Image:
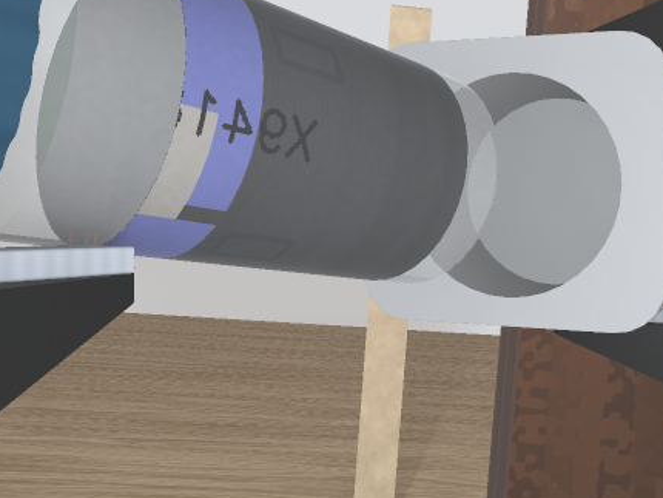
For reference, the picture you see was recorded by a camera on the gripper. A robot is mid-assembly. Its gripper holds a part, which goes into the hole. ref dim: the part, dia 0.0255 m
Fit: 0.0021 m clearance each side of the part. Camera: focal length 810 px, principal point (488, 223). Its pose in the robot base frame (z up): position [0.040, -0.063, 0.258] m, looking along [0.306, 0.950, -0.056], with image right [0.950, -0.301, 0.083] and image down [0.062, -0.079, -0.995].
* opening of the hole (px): (509, 185)
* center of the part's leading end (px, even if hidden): (427, 180)
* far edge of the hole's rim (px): (407, 172)
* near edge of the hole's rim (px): (620, 199)
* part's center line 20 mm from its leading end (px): (295, 147)
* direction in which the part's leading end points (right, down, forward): [0.63, 0.13, 0.77]
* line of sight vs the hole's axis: 18°
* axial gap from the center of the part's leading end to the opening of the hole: 10.6 mm
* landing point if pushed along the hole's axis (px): (459, 184)
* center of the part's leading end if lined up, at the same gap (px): (482, 181)
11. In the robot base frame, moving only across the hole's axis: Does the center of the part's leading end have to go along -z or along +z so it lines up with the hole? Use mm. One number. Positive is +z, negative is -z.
0.5
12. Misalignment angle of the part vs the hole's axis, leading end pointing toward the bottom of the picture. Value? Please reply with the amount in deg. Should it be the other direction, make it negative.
5
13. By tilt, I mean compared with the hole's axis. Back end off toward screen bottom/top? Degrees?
Toward screen top, 5°
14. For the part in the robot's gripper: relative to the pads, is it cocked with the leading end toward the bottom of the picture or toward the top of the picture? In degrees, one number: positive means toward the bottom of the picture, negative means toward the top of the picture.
7
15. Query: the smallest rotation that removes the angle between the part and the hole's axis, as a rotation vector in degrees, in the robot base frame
[5, -3, 21]
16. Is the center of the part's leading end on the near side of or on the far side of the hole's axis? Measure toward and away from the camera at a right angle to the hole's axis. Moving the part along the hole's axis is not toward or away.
far side
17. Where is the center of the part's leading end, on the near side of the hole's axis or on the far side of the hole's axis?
far side
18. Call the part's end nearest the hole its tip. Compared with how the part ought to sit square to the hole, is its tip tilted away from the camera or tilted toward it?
Toward it
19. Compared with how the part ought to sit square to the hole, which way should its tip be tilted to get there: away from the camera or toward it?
Away from the camera
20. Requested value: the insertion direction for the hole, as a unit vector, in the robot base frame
[0.60, 0.80, -0.02]
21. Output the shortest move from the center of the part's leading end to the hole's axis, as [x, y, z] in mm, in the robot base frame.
[5.7, -4.2, 0.5]
